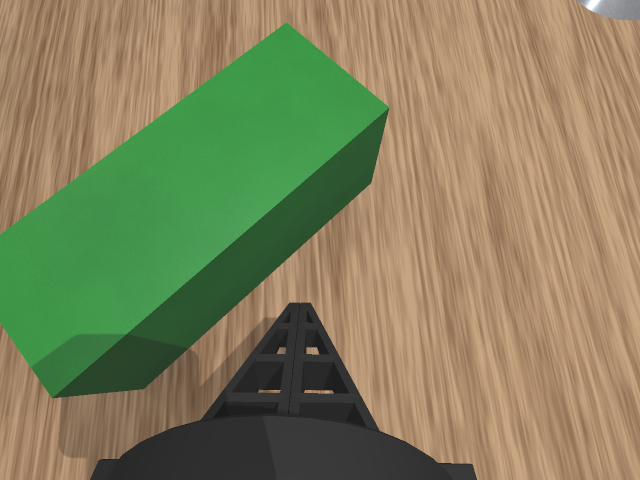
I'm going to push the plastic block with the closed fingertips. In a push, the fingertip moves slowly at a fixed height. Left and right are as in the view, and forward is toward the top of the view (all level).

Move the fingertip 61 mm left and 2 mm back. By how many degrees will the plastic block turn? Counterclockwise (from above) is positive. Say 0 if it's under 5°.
-11

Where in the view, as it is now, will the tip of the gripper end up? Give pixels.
(142, 311)

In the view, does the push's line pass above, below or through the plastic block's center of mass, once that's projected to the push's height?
Below it
